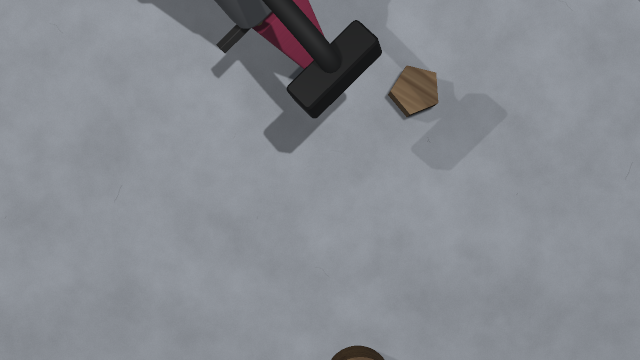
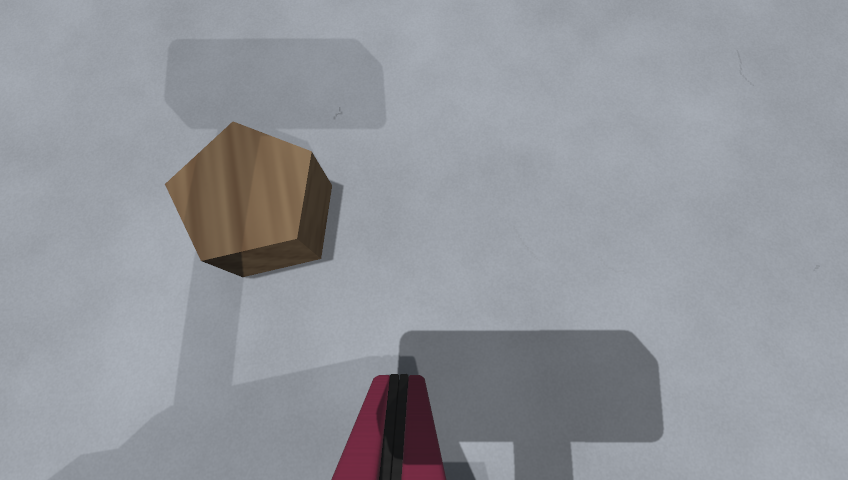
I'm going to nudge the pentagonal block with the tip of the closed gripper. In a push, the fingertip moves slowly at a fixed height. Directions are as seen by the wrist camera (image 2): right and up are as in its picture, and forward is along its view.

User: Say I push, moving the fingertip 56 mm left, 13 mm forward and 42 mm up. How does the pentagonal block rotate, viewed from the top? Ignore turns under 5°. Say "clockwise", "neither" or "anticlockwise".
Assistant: clockwise

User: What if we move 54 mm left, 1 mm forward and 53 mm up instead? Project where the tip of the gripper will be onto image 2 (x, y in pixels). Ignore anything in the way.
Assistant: [204, 188]
